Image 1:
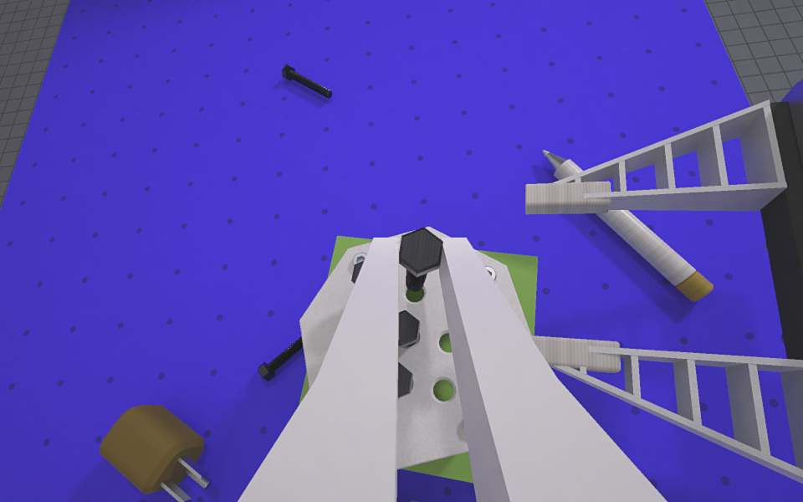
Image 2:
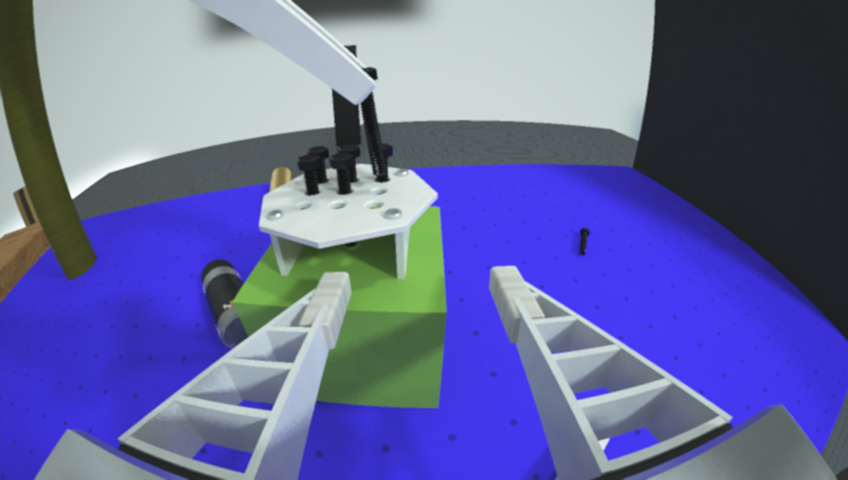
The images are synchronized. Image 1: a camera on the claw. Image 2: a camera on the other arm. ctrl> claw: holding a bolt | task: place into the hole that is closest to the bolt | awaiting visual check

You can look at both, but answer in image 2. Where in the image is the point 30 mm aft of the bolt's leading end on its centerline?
(367, 104)
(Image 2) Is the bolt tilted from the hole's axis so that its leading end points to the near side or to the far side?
far side
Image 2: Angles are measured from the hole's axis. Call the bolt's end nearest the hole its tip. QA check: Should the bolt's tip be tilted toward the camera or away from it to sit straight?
The tip should be tilted 7° toward the camera.
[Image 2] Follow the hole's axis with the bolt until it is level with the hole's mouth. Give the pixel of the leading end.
(380, 191)
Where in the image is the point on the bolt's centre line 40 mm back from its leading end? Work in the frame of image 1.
(420, 253)
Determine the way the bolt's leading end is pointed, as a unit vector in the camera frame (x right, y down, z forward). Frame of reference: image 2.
[0.10, 0.76, 0.65]
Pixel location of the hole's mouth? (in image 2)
(378, 190)
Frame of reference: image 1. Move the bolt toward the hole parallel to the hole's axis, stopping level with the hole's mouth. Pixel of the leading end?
(416, 289)
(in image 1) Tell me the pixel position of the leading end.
(414, 283)
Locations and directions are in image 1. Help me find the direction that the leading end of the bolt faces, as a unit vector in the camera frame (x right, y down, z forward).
[0.00, 0.24, 0.97]
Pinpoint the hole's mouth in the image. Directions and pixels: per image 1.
(414, 292)
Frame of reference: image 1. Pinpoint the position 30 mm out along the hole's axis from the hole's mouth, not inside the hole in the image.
(404, 264)
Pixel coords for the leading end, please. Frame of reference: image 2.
(379, 172)
